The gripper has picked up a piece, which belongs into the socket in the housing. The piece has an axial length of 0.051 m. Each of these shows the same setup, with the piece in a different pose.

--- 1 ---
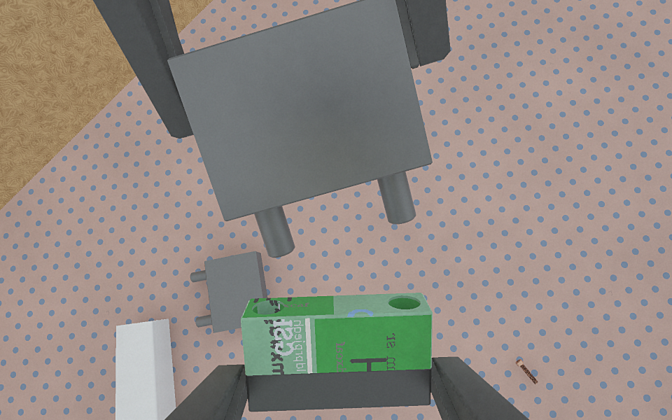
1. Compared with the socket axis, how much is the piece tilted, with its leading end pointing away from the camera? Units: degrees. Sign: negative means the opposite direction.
0.8
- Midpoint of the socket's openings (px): [336, 304]

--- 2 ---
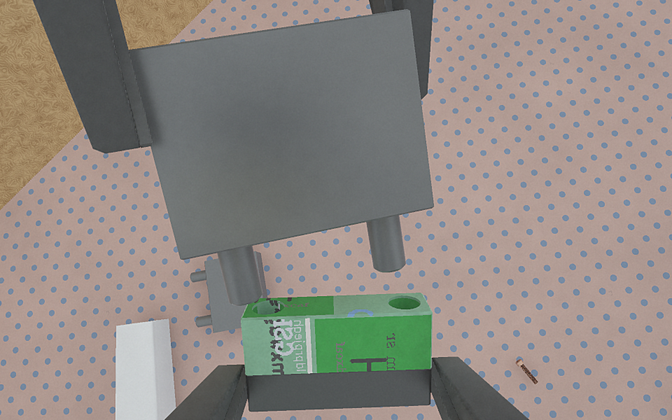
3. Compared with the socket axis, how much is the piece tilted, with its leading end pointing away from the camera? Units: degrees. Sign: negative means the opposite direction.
-0.3
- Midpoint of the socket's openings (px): [336, 304]

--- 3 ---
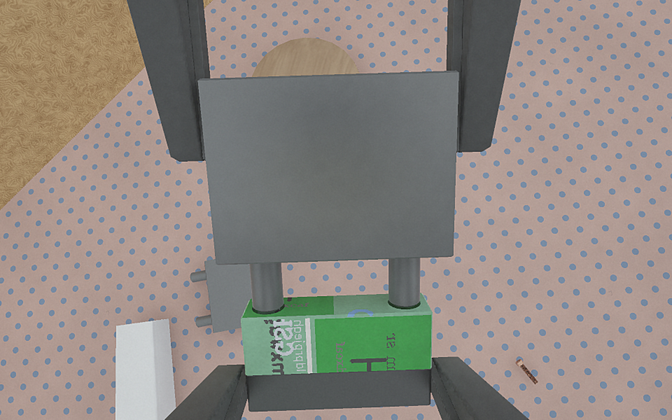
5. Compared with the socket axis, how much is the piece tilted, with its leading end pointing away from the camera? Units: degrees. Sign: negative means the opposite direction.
0.0
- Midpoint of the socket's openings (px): [336, 304]

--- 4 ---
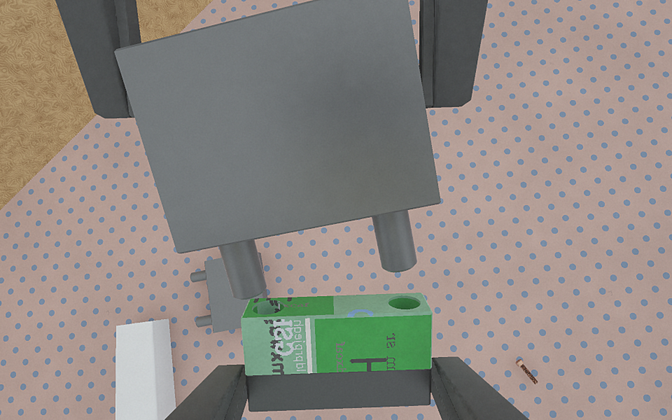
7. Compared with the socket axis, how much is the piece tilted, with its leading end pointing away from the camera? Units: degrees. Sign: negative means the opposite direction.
0.0
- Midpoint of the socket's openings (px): [336, 304]

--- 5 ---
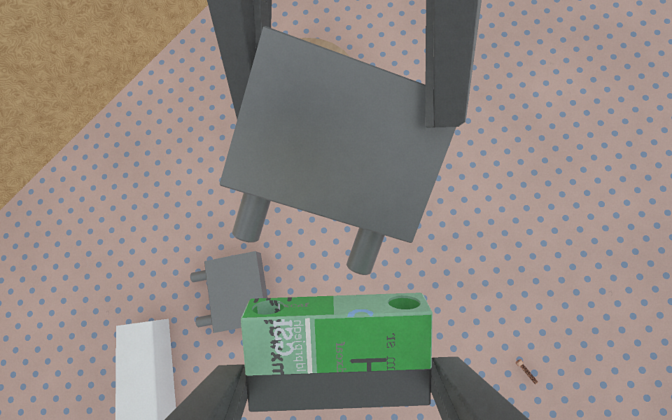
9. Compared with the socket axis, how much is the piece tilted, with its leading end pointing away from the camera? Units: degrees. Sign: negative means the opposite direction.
0.0
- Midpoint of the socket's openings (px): [336, 304]

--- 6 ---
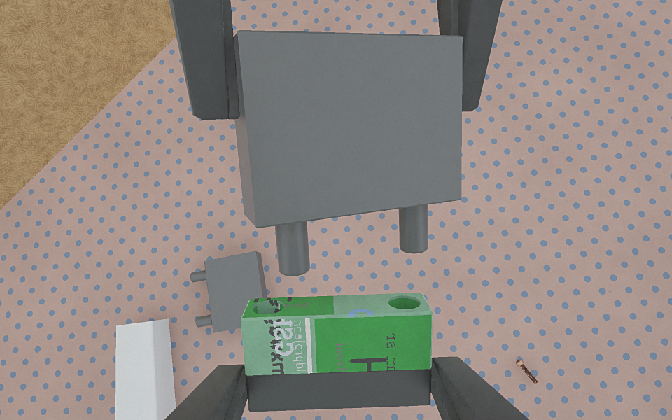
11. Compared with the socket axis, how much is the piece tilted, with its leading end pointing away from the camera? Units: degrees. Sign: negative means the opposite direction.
-0.7
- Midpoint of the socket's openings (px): [336, 304]

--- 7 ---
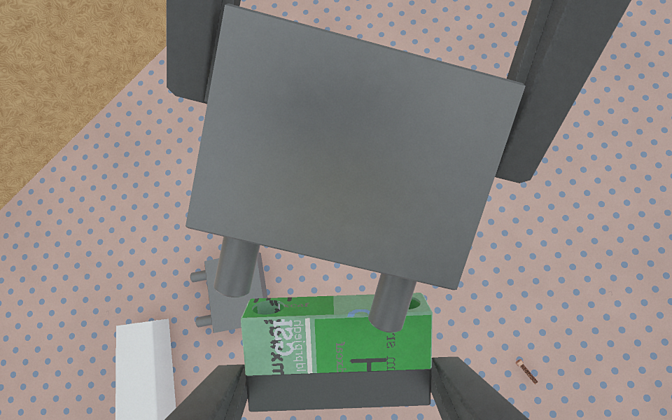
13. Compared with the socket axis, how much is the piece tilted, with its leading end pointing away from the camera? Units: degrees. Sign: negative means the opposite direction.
0.9
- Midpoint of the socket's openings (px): [336, 304]

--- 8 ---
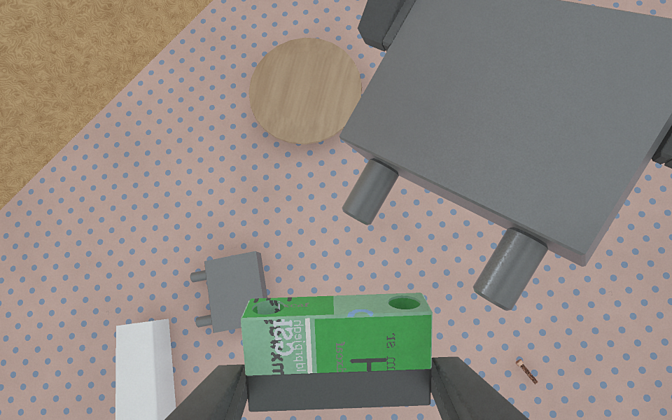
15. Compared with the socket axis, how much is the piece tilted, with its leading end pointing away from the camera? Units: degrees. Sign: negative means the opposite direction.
-11.8
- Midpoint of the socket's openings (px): [336, 304]
